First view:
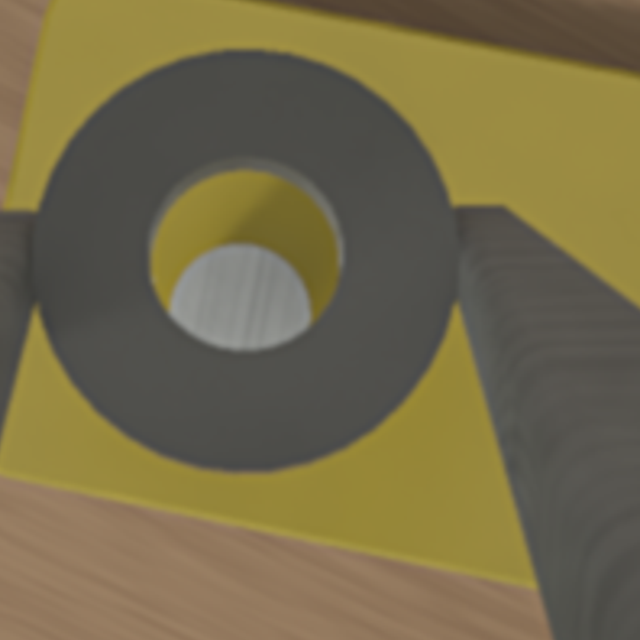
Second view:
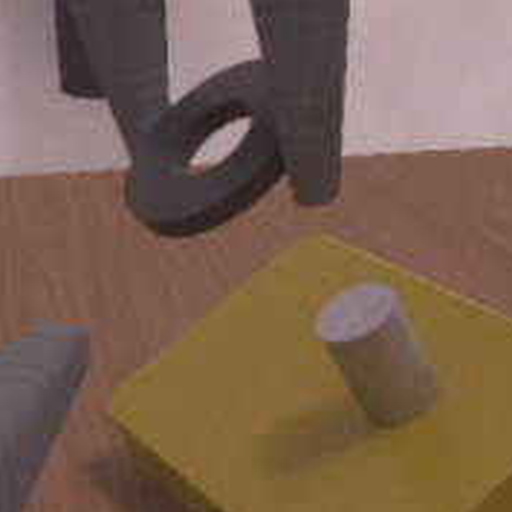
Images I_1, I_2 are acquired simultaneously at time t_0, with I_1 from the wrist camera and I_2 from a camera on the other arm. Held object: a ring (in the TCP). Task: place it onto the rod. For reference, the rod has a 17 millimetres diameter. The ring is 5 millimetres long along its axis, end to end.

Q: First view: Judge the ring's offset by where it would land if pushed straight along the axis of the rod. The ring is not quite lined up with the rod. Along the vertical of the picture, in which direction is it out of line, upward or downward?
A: Upward
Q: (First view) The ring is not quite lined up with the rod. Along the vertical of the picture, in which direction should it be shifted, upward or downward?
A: Downward
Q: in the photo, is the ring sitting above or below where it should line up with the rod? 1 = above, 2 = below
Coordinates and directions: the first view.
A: 1
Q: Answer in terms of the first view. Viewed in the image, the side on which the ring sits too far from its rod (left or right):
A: Right
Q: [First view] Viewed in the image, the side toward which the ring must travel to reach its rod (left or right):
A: Left
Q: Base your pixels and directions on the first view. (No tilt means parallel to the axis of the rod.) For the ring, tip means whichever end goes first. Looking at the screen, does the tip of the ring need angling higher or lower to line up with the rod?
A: Higher
